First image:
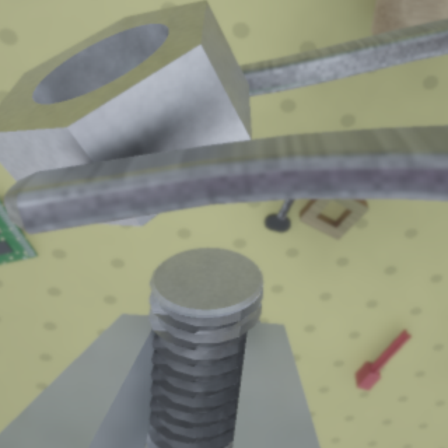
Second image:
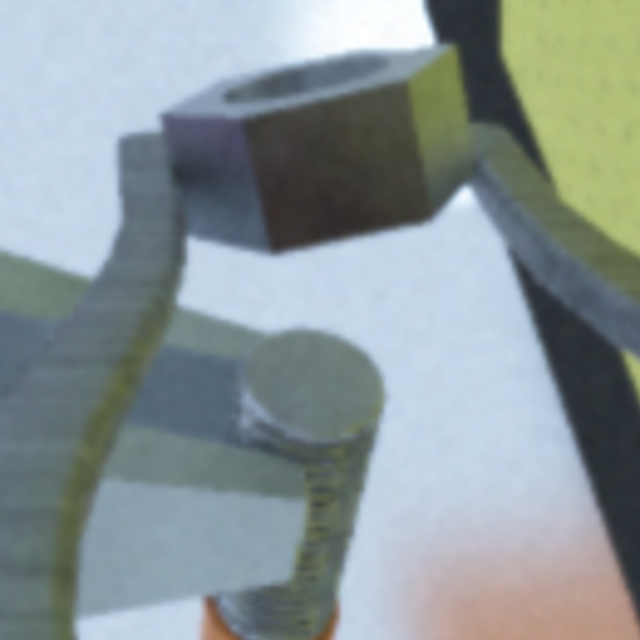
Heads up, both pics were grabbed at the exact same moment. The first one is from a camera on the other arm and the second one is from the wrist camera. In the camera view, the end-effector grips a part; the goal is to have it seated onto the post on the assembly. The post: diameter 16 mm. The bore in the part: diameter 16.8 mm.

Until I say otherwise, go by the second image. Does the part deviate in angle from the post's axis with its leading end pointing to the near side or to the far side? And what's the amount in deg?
24° to the near side
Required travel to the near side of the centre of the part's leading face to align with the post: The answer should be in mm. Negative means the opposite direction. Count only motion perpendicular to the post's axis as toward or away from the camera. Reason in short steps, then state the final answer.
The second image: leading end at (330, 208), post at (312, 378)
The first image: leading end at (159, 148), post at (208, 275)
Let g be the gap along the axis, d the offset away from the second image's camera, and s the offset to the right in the second image
s ≈ -1.2 mm
In the second image it looks 17.4 mm out along the axis: 0.66 g + 0.75 d + 0.01 s = 17.4
In the first image it looks -7.3 mm across the axis (right is positive): -0.95 d + 0.32 s = -7.3
Solving: g = 18.1 mm, d = 7.3 mm
=> 7.3
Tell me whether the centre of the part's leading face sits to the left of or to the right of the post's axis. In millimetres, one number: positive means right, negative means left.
-1.2
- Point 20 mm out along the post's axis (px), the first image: (218, 140)
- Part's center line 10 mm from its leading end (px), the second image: (310, 114)
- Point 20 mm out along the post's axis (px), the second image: (337, 242)
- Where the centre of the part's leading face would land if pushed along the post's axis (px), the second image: (309, 327)
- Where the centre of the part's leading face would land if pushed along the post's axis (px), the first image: (155, 270)
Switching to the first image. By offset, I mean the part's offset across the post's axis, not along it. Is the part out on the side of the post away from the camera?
Yes
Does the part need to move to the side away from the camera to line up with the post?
No
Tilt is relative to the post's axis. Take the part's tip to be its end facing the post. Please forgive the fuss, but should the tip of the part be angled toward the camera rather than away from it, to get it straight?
Yes
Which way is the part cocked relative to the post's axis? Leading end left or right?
Right
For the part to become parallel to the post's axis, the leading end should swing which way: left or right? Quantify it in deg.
29° left
